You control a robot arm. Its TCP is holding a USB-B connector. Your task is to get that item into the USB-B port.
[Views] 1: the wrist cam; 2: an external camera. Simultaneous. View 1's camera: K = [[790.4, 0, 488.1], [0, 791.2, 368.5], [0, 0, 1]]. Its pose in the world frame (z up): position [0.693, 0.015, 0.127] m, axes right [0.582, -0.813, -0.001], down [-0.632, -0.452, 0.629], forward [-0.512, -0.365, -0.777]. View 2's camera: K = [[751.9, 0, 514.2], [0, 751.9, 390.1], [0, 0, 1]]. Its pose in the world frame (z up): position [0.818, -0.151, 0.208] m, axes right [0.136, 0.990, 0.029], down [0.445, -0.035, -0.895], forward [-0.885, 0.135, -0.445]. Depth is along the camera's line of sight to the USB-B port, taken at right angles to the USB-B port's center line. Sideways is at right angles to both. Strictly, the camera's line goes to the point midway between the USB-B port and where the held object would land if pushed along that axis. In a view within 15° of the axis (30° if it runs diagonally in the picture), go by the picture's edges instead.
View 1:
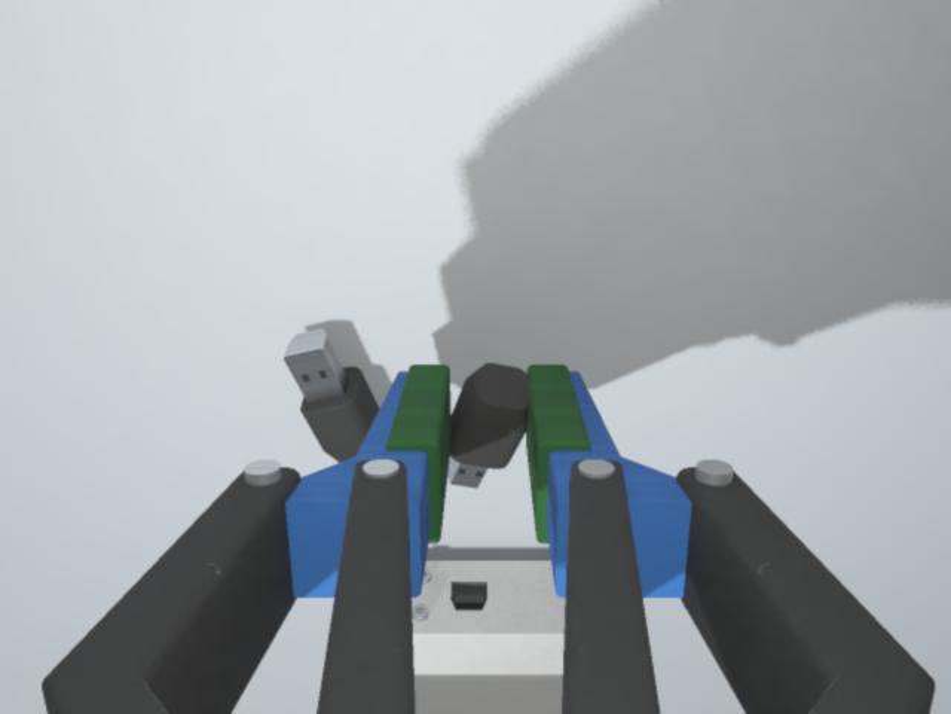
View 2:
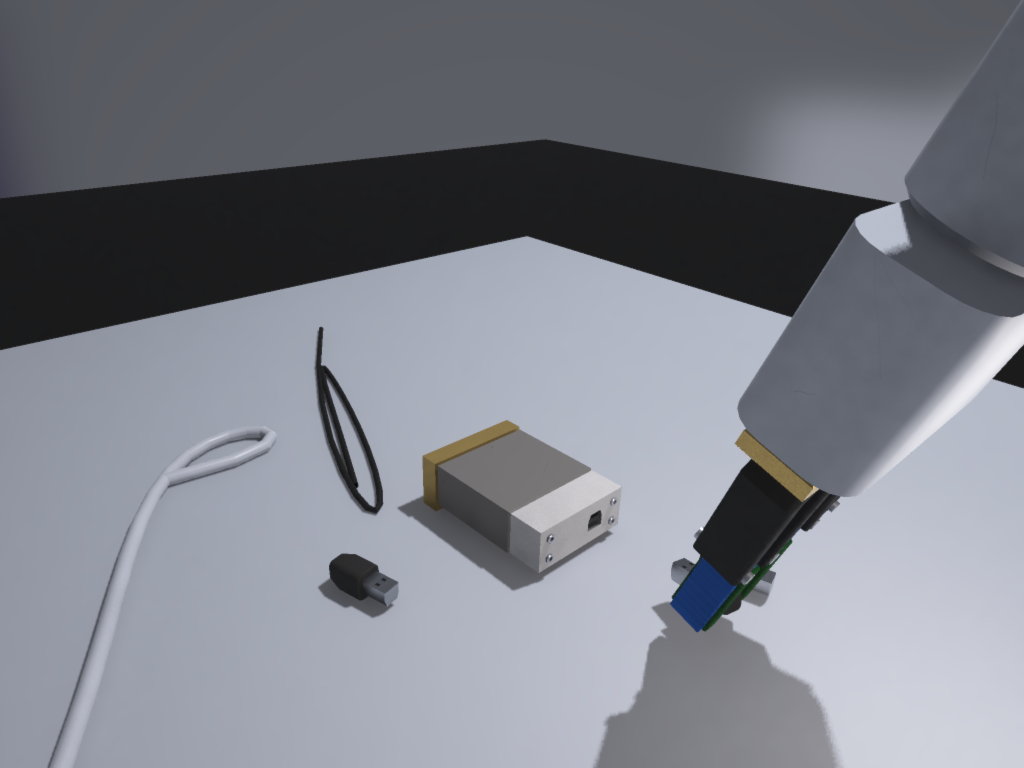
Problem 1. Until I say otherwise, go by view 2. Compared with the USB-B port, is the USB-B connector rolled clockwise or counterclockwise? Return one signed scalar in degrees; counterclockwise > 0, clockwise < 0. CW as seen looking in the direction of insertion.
0

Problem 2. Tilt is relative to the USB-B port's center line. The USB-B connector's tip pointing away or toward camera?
away

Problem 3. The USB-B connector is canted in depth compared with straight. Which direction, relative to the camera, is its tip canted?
Away from the camera

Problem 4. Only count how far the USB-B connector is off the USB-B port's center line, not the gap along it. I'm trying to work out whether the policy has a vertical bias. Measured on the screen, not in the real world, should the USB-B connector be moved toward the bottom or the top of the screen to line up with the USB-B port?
Bottom

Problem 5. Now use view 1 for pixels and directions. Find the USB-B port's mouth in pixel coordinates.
(469, 596)

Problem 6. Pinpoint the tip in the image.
(464, 471)

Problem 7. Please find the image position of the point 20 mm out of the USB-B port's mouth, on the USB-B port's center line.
(467, 542)

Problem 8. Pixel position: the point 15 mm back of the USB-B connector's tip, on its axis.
(483, 431)

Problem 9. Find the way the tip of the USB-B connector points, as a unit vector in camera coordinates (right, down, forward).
[-0.26, 0.60, 0.76]

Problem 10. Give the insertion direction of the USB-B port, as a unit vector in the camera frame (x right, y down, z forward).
[0.00, 0.78, 0.63]

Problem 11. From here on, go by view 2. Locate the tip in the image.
(678, 567)

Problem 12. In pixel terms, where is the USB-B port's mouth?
(595, 520)

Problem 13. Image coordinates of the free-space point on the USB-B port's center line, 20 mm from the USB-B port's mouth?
(631, 541)

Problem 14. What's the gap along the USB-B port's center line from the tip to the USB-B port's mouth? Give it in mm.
43 mm

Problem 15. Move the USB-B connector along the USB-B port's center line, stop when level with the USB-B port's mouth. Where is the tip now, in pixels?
(595, 518)

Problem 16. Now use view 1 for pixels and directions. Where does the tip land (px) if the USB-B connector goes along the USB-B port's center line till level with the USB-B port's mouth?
(468, 599)

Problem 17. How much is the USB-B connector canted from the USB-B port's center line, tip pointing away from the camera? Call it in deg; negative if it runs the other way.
13

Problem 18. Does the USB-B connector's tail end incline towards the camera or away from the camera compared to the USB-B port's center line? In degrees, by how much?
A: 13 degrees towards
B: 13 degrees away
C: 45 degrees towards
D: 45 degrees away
A
